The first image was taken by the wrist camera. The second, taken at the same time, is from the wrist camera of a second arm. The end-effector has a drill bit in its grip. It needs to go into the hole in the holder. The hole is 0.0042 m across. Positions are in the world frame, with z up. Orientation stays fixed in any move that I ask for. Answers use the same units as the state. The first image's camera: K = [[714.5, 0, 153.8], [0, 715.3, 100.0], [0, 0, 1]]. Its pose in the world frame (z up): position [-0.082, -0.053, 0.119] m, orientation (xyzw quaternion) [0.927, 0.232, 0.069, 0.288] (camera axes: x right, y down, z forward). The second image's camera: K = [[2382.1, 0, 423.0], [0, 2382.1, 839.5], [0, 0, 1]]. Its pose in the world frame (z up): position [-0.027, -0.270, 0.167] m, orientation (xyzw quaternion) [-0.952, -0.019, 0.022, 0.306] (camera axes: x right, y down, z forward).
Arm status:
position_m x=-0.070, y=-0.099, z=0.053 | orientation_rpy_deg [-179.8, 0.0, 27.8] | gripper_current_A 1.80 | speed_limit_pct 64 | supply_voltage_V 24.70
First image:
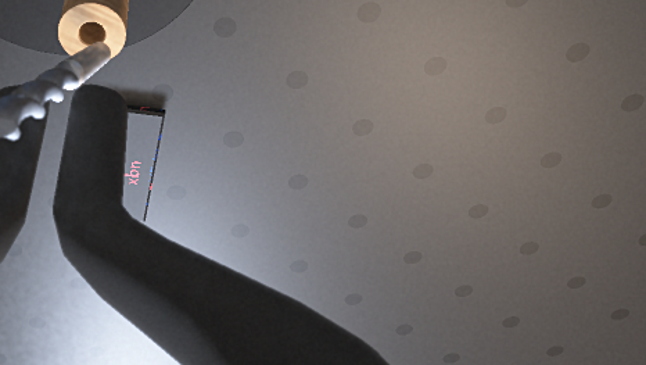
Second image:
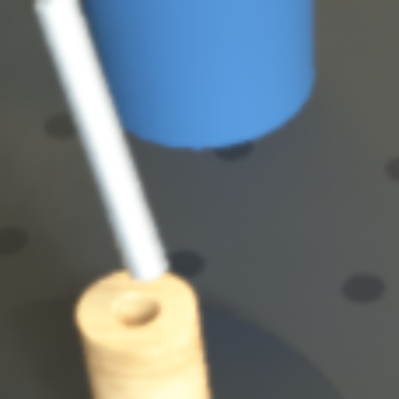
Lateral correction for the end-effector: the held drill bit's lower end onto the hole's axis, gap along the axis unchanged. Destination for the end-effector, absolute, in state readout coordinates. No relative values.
x=-0.072, y=-0.099, z=0.053
